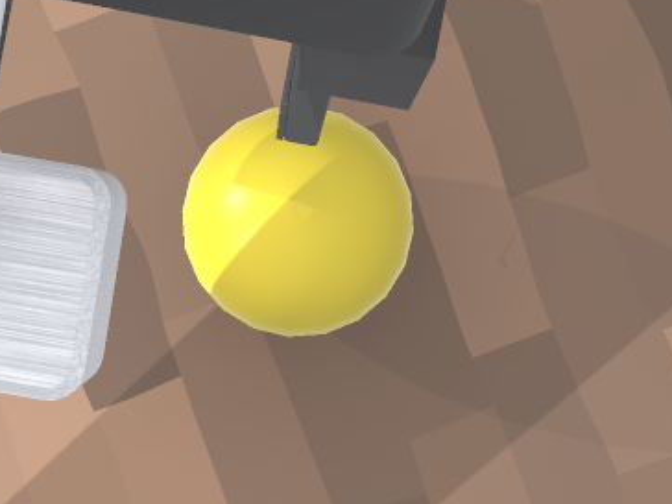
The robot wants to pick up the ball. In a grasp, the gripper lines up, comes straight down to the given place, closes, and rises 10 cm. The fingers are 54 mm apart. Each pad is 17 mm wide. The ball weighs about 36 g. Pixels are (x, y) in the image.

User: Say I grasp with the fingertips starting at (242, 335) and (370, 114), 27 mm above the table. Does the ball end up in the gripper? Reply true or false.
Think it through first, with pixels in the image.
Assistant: Way in: clear.
The fingers overlap it by 22 mm from their tips.
Width at the pads: 47 mm
Once gripped, the pads press on it about 10° from head-on.
Weight: about 36 g
Center of mass: (297, 221), 2 mm horizontally from the middle of where it's gripped
The pads can hold that.
Answer: true
